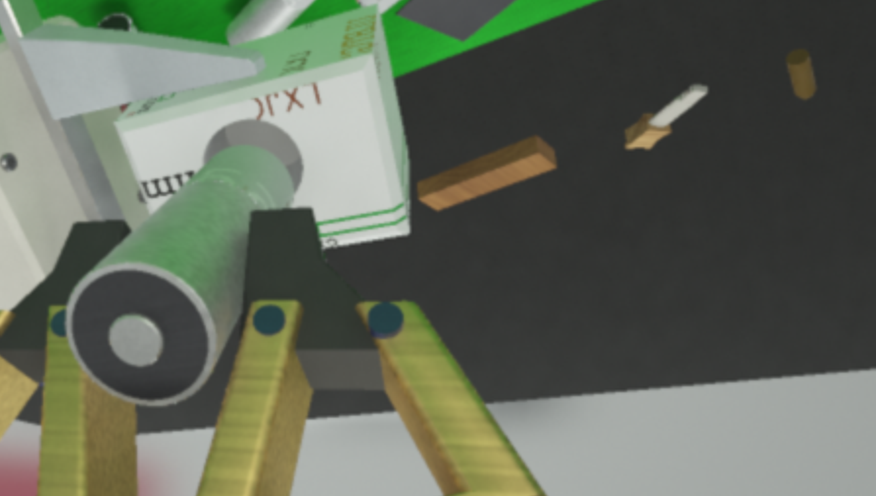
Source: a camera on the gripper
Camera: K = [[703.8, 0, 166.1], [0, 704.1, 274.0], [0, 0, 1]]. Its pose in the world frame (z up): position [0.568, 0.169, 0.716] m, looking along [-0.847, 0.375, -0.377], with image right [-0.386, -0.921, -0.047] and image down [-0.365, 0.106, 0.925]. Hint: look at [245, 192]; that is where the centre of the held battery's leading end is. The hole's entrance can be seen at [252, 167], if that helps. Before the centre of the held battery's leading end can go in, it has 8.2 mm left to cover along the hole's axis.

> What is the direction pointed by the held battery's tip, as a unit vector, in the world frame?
[-0.72, 0.02, -0.69]

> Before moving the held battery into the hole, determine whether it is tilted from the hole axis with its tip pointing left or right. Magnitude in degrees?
right, 4.9 degrees

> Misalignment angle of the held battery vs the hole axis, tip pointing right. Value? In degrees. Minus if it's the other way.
4.9

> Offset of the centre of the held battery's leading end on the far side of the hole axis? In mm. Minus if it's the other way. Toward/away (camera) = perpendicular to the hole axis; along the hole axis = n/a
2

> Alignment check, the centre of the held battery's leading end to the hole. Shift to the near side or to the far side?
near side

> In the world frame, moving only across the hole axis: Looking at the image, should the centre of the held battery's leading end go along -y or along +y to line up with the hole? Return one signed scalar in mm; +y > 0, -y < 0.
-1

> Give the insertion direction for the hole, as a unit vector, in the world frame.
[-0.59, 0.00, -0.81]

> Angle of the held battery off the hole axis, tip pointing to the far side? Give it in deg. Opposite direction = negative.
9.1

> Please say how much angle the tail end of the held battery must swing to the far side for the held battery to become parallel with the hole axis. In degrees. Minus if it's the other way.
9.1

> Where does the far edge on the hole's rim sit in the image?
[235, 208]

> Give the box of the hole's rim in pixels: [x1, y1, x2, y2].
[202, 119, 303, 212]

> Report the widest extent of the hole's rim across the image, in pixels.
101 px

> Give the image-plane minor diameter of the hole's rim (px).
92 px

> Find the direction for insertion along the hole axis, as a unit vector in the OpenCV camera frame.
[0.27, -0.53, 0.80]

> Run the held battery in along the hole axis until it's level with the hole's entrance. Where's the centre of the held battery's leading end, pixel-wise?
[252, 176]
